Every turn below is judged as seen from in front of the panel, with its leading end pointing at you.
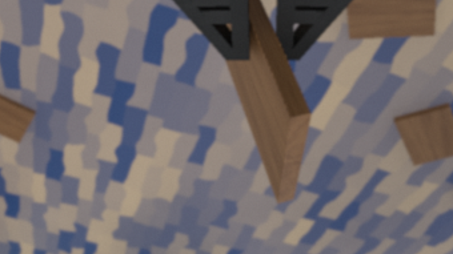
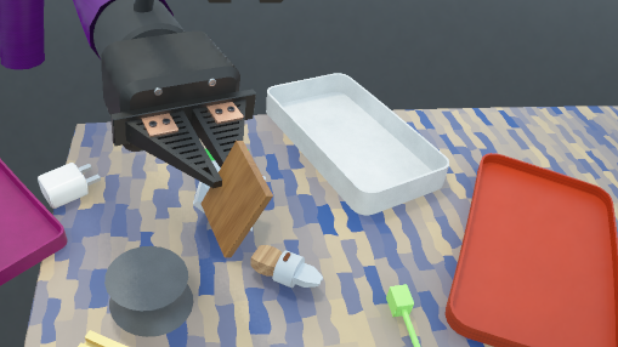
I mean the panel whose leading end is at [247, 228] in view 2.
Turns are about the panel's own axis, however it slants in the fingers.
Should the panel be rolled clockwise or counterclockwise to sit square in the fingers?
counterclockwise
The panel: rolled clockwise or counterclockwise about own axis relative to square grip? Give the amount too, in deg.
18° clockwise
